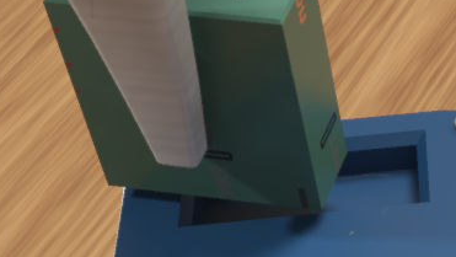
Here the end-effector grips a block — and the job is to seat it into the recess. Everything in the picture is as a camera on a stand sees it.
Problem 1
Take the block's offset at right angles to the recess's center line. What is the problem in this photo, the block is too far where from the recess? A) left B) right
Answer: A
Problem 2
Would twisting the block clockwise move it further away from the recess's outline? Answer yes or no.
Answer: Yes
